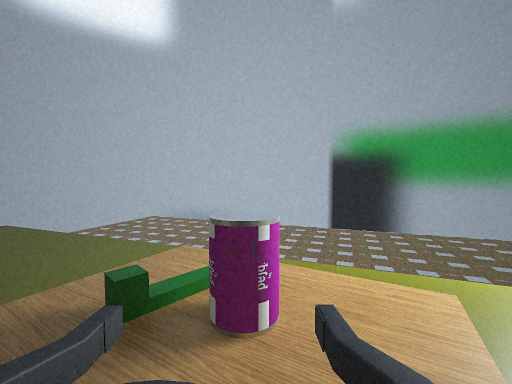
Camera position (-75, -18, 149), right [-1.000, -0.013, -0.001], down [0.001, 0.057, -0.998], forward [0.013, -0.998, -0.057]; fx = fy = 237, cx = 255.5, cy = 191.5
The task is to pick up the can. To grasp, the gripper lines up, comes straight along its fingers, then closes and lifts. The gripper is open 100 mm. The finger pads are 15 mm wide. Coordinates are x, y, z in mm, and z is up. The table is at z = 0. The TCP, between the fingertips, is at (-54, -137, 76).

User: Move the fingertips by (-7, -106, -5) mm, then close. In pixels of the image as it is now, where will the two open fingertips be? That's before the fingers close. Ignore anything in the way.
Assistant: (193, 258) and (296, 258)

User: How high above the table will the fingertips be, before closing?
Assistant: 71 mm

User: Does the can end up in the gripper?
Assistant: No
